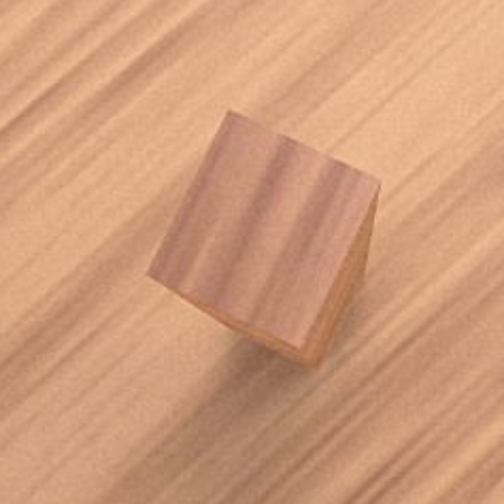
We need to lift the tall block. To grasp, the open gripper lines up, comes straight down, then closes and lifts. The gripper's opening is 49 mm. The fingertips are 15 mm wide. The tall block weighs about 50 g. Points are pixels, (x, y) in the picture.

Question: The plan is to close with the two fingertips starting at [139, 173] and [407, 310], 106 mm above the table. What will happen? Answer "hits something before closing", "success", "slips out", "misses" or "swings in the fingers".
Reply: success
